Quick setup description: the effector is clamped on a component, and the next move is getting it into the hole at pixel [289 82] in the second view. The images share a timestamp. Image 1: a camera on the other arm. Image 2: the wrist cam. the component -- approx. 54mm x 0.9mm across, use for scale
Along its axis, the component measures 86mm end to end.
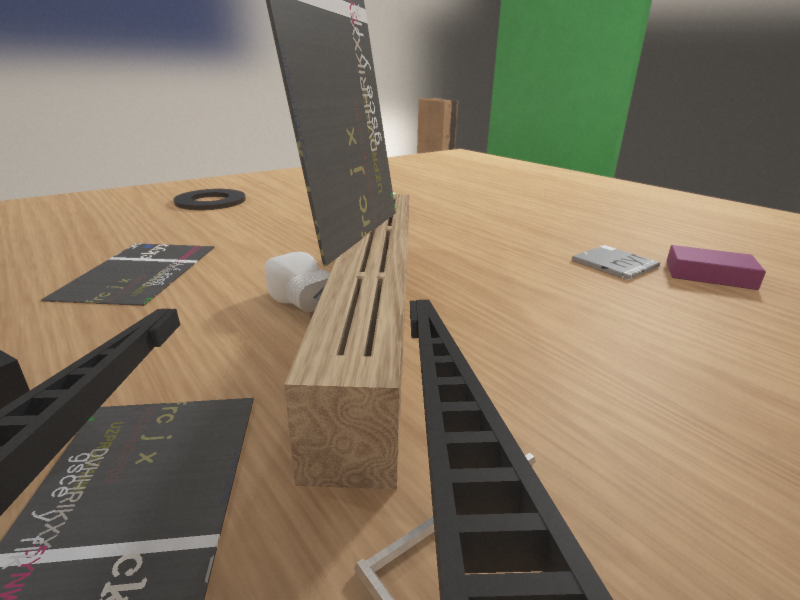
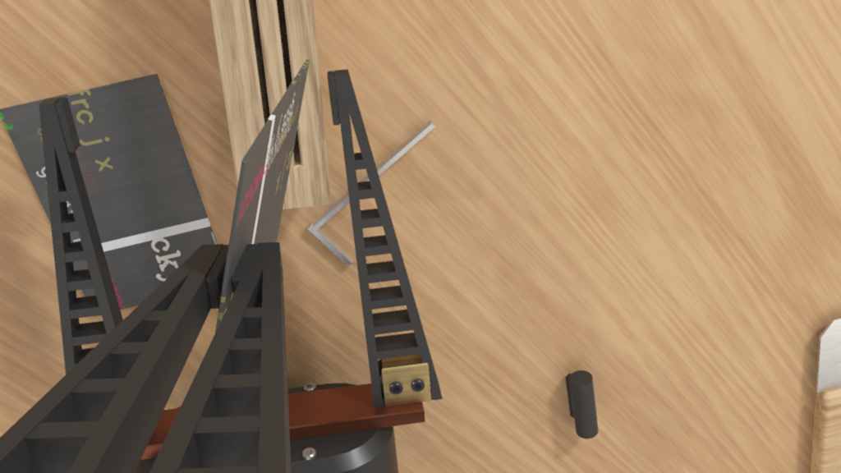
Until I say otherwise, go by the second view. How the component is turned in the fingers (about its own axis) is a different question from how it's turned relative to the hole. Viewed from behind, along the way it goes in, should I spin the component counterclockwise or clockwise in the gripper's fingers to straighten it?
counterclockwise

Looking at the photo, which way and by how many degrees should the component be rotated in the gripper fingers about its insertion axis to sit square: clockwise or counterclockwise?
counterclockwise, 15°

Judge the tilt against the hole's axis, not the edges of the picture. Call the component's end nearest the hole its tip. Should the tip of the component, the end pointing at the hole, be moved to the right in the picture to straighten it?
No

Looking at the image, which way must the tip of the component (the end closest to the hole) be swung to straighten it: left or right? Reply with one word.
left

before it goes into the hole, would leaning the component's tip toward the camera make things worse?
no

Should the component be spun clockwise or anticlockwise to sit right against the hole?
anticlockwise

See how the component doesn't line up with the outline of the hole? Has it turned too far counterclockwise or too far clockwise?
clockwise

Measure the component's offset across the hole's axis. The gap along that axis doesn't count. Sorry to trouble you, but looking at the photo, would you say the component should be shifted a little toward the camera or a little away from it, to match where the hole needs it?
toward

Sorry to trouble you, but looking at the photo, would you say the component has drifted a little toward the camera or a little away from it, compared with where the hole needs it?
away

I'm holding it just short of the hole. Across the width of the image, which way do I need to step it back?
To the right.
